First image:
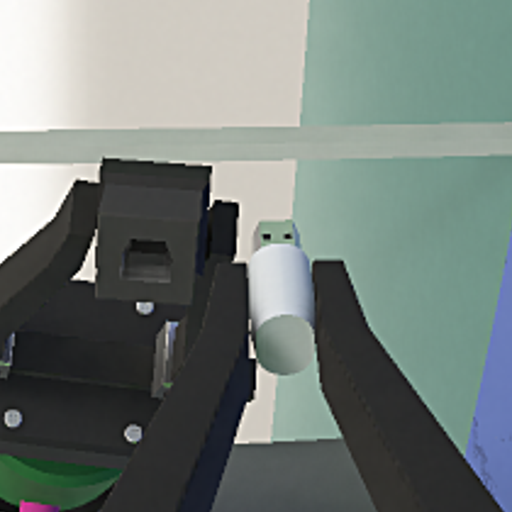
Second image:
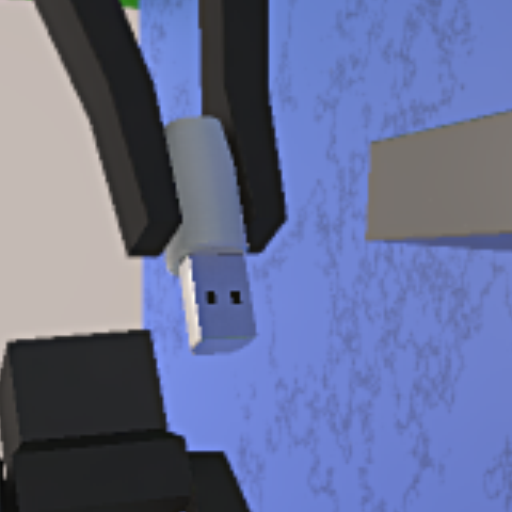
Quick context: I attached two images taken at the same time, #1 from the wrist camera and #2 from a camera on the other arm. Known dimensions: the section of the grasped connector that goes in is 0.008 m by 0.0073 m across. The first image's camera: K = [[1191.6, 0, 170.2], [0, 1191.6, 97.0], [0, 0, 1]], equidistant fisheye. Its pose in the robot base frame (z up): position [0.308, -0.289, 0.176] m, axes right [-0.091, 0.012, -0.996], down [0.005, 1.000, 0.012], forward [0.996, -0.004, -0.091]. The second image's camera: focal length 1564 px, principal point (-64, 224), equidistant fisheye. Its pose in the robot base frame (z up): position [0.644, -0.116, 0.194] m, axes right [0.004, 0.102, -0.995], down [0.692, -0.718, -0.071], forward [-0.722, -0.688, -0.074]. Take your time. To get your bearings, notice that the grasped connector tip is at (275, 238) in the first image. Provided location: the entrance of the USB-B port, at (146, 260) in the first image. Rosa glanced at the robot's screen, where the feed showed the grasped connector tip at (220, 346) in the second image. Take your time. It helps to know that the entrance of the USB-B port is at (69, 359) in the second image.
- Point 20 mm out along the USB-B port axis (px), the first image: (138, 316)
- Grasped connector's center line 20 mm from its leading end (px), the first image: (281, 303)
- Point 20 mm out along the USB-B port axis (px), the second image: (47, 218)
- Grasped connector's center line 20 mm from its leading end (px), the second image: (199, 208)
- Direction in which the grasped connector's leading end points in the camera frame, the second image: [0.08, 0.93, -0.36]
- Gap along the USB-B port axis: 3 mm
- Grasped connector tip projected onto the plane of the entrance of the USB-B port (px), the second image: (223, 366)
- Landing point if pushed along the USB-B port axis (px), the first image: (275, 231)

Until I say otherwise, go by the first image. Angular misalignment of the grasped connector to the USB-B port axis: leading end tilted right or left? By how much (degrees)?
1° left

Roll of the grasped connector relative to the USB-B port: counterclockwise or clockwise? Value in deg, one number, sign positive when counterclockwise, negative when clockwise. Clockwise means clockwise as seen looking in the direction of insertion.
6

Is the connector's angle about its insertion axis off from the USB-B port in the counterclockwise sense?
Yes.

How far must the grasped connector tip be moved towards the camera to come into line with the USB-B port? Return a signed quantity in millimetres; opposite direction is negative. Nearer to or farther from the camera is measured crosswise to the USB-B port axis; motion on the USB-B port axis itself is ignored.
-7

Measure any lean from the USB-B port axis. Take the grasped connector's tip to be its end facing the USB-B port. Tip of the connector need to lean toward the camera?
No

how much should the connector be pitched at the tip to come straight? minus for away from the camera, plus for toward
-5°

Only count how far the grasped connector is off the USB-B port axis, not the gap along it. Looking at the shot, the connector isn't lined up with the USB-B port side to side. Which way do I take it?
Left

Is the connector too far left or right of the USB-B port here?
right

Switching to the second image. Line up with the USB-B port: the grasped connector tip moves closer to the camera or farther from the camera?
Closer

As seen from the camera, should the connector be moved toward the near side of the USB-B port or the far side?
near
